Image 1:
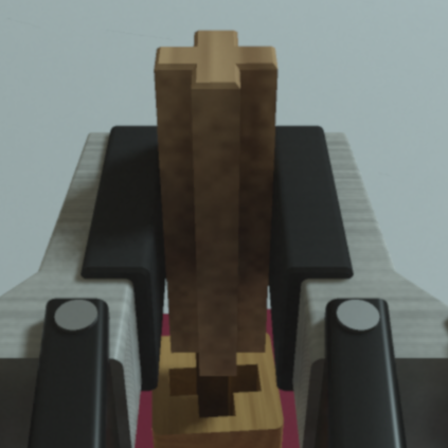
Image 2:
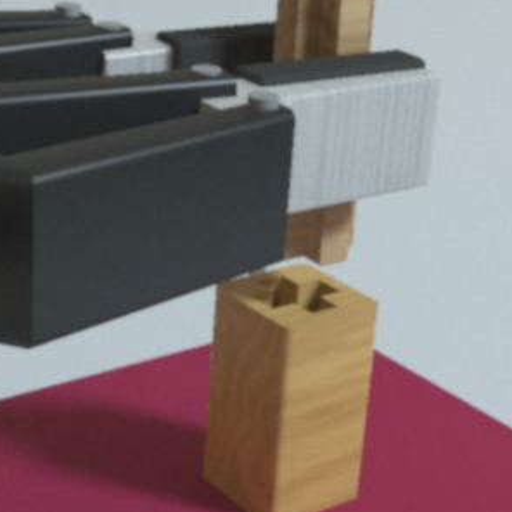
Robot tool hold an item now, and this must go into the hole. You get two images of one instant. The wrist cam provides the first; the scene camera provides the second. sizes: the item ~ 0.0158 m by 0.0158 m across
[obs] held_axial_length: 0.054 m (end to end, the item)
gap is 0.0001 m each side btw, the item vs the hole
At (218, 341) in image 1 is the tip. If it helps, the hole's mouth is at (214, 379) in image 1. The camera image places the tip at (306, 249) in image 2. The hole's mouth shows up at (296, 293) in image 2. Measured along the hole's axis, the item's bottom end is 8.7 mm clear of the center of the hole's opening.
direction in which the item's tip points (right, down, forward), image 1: [0.01, 0.80, 0.60]
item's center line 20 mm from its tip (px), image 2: (315, 143)
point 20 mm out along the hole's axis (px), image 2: (306, 190)
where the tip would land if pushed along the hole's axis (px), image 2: (302, 294)
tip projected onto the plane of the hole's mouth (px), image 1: (218, 375)
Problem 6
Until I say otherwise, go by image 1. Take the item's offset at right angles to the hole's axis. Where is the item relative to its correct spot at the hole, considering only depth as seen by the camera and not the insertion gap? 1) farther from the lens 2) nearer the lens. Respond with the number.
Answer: 1
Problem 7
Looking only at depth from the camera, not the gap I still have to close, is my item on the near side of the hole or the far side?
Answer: It's on the far side.
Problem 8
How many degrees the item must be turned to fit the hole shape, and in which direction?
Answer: 4° counterclockwise
